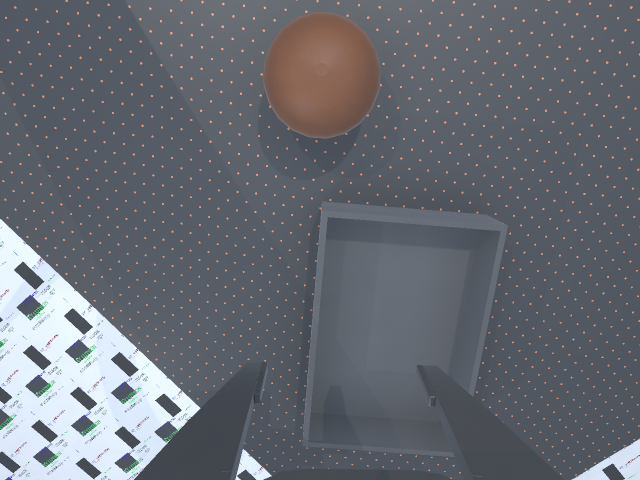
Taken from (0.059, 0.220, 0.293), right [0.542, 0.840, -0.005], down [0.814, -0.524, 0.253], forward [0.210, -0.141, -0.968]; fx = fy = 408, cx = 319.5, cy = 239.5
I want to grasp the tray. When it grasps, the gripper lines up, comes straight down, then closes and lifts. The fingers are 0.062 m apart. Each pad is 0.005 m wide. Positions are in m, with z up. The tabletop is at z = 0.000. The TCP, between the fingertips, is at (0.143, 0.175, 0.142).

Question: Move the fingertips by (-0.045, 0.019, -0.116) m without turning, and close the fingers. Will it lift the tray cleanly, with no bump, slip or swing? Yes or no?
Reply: No
